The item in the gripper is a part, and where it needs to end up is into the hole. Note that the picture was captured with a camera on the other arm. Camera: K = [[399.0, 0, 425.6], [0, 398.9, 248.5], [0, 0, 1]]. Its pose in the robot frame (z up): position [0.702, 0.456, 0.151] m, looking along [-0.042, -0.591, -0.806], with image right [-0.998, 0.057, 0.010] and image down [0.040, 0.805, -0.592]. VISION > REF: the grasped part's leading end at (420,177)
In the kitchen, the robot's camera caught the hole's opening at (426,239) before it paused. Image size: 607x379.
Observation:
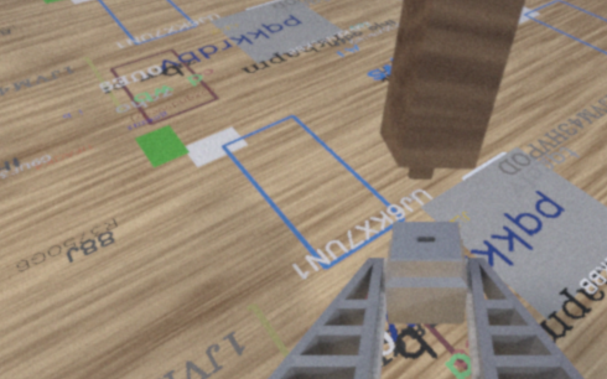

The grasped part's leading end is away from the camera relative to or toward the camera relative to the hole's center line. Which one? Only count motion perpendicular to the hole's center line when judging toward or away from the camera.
toward
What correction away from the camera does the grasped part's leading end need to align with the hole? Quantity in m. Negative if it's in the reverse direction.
0.0160
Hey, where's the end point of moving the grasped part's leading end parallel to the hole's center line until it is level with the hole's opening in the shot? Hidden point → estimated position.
(421,290)
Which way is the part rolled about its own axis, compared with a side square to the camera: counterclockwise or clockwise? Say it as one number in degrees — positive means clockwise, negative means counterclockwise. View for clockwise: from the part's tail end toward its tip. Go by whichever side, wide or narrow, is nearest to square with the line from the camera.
-25
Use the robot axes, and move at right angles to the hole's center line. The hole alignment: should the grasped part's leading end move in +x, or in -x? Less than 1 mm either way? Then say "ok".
-x
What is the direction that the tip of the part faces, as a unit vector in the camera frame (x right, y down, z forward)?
[-0.21, 0.75, 0.62]
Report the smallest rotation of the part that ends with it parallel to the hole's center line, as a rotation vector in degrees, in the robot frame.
[-3, 12, 2]
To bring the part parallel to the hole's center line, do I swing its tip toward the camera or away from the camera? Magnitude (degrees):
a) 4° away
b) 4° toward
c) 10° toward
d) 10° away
a
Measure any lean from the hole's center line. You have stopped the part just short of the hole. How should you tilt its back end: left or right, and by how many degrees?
Left, 12°
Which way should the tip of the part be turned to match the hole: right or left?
Right
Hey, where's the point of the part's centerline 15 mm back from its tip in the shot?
(442,83)
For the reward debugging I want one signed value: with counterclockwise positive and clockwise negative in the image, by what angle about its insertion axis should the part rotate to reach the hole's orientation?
-19°
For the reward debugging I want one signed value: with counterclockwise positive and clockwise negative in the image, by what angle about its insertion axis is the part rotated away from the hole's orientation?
19°
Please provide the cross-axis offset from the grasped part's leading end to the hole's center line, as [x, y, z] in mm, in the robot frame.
[-1.9, -15.7, -2.9]
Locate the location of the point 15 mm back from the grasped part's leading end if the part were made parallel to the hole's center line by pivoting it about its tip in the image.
(418,83)
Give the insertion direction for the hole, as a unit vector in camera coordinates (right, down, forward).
[0.00, 0.73, 0.69]
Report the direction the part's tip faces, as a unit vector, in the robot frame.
[0.22, 0.23, -0.95]
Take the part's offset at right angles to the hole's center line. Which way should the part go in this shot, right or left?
It should go right.
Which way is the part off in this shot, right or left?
It's off to the left.
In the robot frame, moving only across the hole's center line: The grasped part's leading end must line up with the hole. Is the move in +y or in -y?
-y
